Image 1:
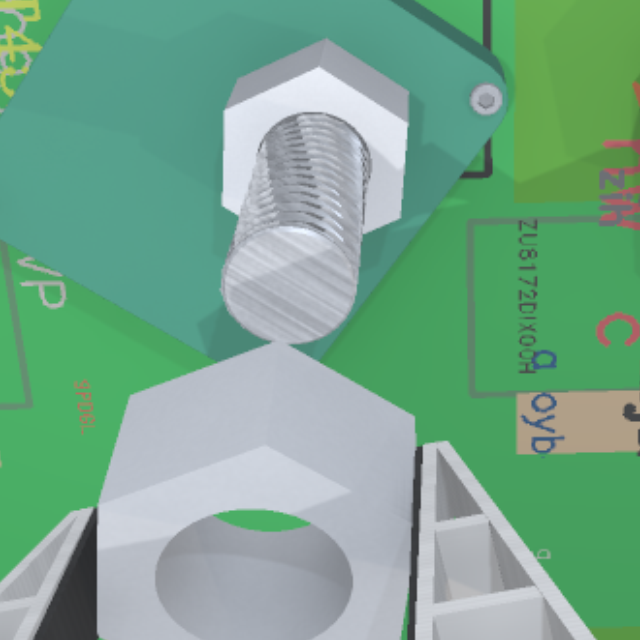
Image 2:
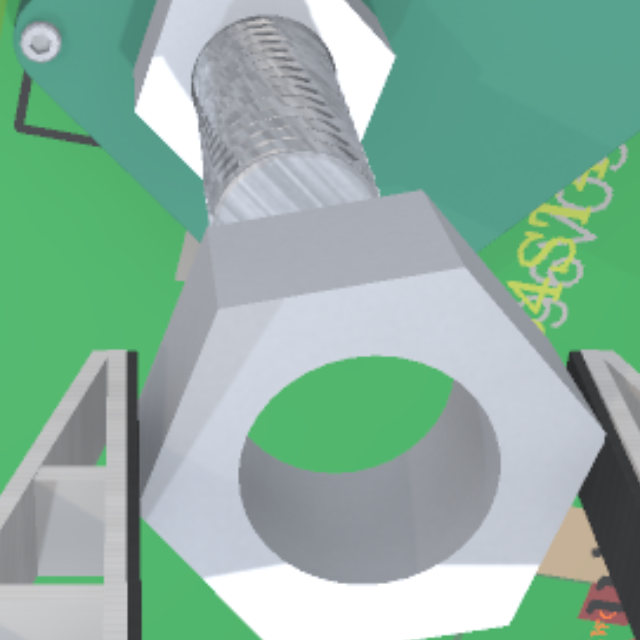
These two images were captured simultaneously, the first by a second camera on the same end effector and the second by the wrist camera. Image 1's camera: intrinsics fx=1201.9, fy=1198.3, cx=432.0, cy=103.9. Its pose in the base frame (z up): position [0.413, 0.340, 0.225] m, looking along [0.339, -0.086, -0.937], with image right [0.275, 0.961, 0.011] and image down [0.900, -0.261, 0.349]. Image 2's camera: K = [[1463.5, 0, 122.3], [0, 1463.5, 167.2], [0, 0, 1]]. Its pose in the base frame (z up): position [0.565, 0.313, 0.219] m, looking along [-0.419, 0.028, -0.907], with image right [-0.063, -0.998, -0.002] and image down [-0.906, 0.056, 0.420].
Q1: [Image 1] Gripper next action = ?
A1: Tilt the grasped hex nut's back end 2° left and 5° towards the camera, pivoting on its leading end. Move the grasped hex nut 1.9 mm left and 3.6 mm towards the camera. Then slide it straight on.
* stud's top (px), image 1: [288, 288]
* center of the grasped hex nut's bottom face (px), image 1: [268, 466]
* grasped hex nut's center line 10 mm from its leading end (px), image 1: [260, 531]
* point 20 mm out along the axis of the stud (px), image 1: [272, 365]
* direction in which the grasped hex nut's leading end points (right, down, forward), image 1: [-0.03, -0.44, 0.90]
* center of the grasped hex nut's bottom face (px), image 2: [339, 372]
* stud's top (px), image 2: [298, 231]
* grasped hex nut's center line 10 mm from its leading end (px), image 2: [356, 428]
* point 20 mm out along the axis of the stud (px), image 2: [319, 323]
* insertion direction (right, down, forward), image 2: [0.00, -0.42, 0.91]
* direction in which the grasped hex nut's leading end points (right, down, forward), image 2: [0.00, -0.33, 0.94]
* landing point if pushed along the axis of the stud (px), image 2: [297, 198]
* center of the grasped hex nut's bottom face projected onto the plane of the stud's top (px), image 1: [297, 312]
